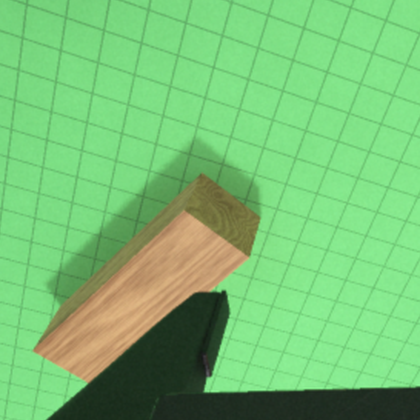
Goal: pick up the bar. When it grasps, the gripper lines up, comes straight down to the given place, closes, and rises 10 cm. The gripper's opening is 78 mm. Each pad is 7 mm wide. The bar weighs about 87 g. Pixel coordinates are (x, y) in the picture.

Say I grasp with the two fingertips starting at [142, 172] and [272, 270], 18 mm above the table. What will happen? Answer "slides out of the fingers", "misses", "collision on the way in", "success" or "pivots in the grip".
success
